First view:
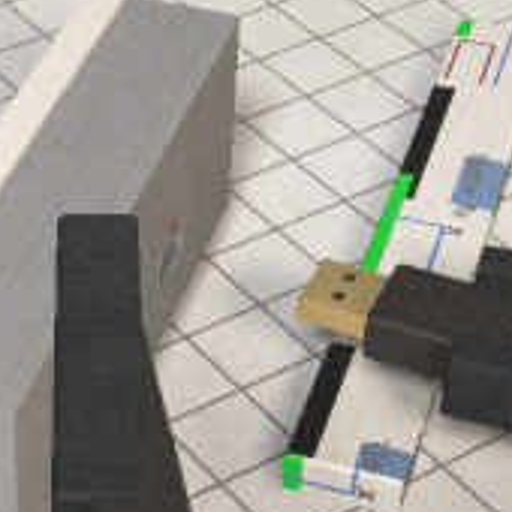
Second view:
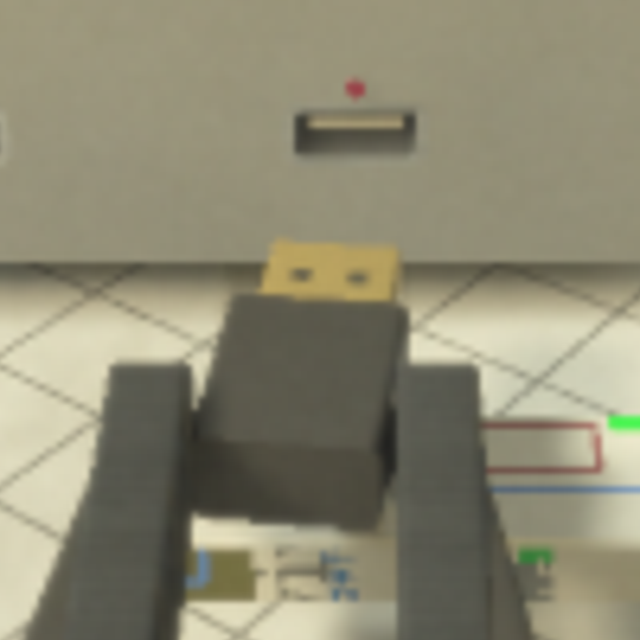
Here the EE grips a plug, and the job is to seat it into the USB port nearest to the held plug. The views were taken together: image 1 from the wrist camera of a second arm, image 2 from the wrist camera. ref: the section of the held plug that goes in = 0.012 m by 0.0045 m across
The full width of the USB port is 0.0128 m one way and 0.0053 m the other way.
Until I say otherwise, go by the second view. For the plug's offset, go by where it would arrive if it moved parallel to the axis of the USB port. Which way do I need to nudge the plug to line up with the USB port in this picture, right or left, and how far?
Right, 1.5 mm

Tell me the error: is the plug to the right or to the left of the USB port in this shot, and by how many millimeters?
To the left, 1.5 millimeters

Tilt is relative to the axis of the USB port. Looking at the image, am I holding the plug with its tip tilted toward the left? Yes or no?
No

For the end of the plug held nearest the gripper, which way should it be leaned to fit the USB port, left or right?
right

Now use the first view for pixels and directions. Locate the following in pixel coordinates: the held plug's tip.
(309, 287)

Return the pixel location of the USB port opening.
(171, 250)

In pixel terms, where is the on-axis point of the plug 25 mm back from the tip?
(457, 331)

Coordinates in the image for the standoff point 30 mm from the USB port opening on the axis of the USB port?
(347, 289)

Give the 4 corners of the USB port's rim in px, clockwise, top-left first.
(183, 216), (182, 241), (159, 285), (160, 260)

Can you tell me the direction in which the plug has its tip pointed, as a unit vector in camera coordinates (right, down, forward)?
[-0.90, -0.28, 0.33]

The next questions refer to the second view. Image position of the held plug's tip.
(337, 263)

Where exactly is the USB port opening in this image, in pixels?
(355, 134)

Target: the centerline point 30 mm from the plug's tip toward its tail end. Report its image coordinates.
(291, 460)

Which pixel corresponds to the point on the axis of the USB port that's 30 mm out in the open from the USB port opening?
(352, 296)

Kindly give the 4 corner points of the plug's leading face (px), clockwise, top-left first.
(274, 239), (400, 246), (400, 286), (275, 279)

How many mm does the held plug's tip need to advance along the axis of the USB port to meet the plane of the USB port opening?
24.1 mm

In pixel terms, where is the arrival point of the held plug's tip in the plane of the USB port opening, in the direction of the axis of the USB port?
(341, 135)

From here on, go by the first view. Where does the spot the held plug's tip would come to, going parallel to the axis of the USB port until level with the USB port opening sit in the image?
(168, 256)

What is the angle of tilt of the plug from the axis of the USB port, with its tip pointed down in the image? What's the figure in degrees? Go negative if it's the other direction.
-4

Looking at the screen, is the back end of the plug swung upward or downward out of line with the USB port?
downward
